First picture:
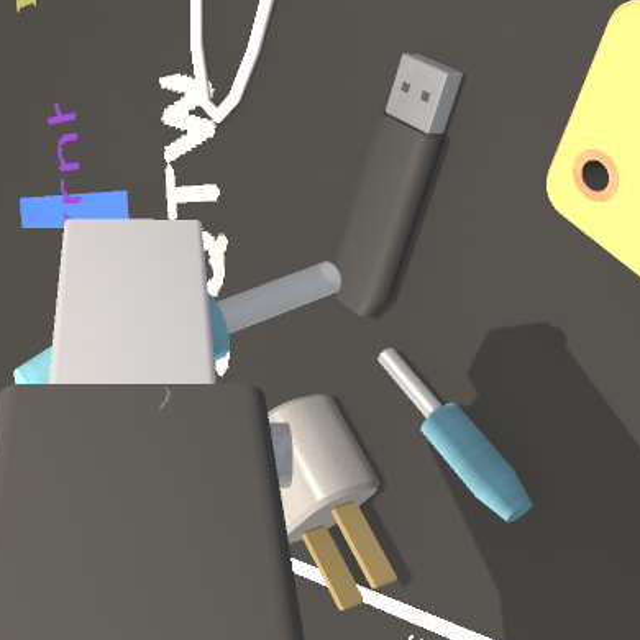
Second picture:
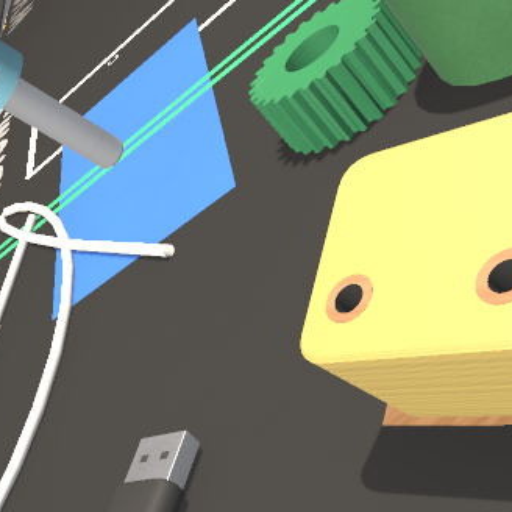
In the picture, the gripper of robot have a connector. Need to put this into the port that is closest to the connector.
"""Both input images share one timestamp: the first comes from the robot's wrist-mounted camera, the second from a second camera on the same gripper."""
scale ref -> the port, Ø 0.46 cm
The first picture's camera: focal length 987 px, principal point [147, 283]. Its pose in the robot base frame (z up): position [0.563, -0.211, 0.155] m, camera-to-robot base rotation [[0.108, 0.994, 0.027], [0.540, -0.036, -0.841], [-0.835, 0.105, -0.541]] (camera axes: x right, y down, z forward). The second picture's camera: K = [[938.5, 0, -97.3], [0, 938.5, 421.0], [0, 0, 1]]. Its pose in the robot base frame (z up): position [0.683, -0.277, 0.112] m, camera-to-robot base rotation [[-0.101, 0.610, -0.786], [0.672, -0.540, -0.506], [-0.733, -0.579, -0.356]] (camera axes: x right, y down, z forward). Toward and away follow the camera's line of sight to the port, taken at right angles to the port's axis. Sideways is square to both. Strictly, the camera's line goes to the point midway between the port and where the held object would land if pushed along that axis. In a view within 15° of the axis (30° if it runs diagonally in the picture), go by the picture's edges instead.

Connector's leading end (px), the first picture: [334, 275]
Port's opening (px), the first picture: [595, 175]
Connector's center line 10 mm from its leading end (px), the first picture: [266, 301]
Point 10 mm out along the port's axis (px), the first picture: [543, 195]
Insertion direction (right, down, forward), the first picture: [0.88, -0.31, 0.36]
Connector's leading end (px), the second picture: [115, 156]
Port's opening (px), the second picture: [348, 298]
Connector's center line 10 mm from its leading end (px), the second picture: [53, 118]
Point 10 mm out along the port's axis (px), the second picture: [302, 271]
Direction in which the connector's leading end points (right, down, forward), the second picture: [0.85, 0.34, 0.41]
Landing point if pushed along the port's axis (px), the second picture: [350, 297]
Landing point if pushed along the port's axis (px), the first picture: [596, 175]
